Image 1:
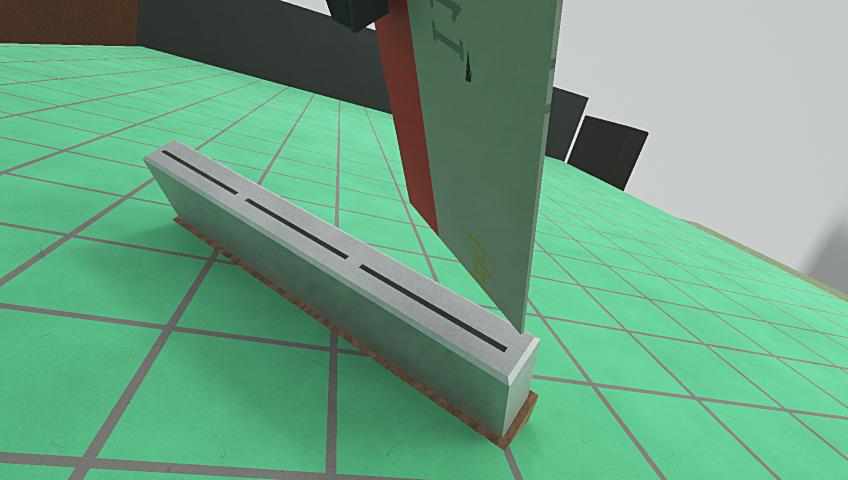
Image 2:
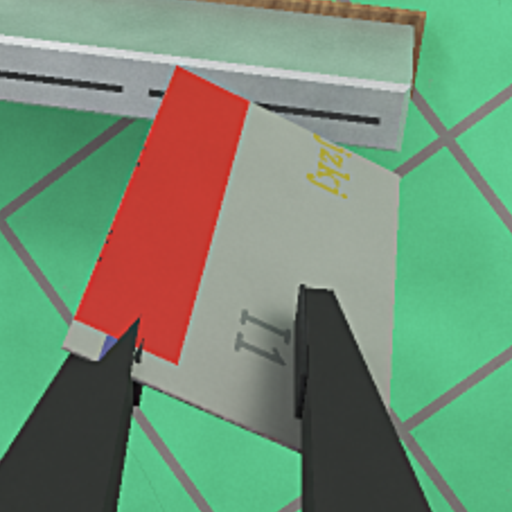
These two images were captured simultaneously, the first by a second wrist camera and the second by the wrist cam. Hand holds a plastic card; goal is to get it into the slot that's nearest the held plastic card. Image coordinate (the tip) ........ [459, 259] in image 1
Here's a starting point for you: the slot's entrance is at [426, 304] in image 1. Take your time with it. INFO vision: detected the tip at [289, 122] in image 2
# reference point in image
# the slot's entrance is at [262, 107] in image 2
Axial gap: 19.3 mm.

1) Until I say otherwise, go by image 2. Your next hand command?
Swing the plastic card's back end 5 degrees to the near side, pivoting on its tip. Twist it 23 degrees counterclockwise, as seen from its back end. Shift the plastic card 7 mm left and 8 mm to the far side. Then slide it straight in.

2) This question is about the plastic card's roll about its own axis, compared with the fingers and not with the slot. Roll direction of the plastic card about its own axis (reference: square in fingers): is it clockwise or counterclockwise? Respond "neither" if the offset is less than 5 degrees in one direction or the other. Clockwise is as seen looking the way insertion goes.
Clockwise
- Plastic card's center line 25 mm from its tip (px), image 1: [453, 195]
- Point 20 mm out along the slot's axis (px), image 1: [422, 260]
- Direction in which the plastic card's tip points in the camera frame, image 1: [0.11, 0.63, 0.77]
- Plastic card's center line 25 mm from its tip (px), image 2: [275, 188]
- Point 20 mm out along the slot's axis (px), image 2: [250, 146]
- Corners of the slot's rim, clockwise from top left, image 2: [150, 89], [378, 117], [377, 125], [150, 96]
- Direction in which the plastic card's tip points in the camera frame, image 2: [0.15, -0.61, 0.78]
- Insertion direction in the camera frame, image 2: [0.16, -0.54, 0.83]
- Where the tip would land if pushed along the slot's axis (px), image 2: [298, 85]
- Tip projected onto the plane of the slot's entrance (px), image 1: [460, 301]

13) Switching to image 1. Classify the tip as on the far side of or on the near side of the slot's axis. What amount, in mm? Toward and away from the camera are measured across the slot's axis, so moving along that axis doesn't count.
0 mm

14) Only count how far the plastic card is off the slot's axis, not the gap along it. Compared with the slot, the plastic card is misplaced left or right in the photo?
Right
